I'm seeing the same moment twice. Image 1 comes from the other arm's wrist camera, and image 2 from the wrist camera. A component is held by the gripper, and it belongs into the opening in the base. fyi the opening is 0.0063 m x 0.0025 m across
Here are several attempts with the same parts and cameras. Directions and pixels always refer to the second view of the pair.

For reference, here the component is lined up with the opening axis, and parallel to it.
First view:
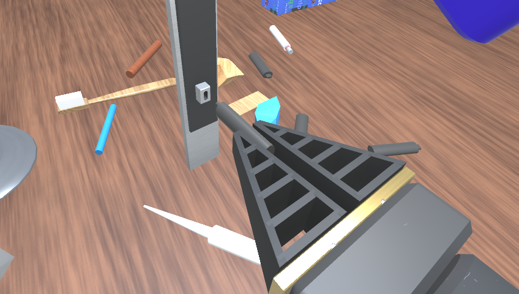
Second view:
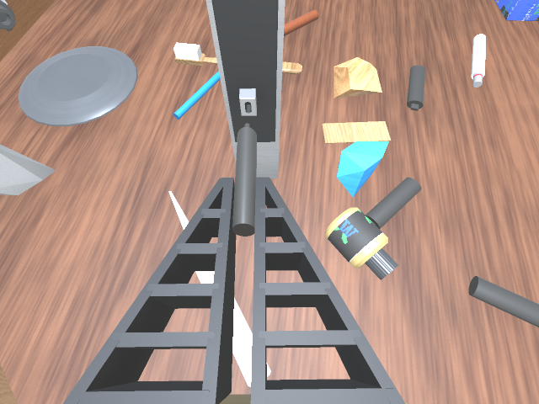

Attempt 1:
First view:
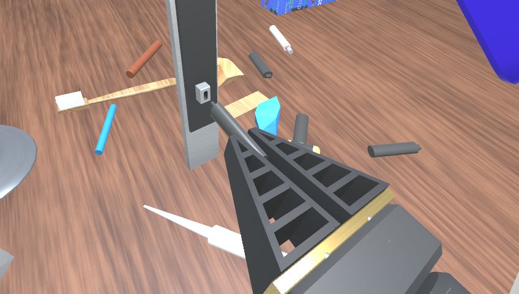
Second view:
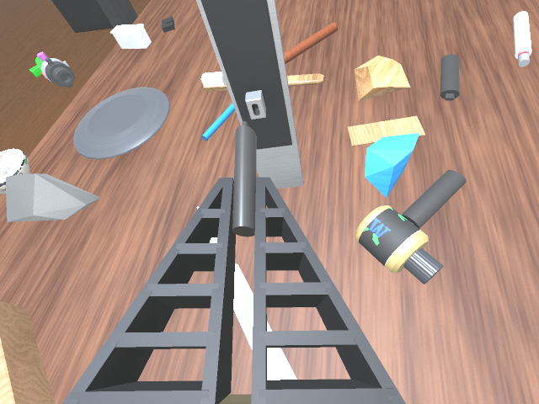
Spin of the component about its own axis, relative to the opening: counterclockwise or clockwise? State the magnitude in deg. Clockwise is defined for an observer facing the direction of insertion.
Counterclockwise, 2 deg

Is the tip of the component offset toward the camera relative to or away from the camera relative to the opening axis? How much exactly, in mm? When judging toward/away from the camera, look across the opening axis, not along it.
Toward, 1 mm
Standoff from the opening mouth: 12 mm
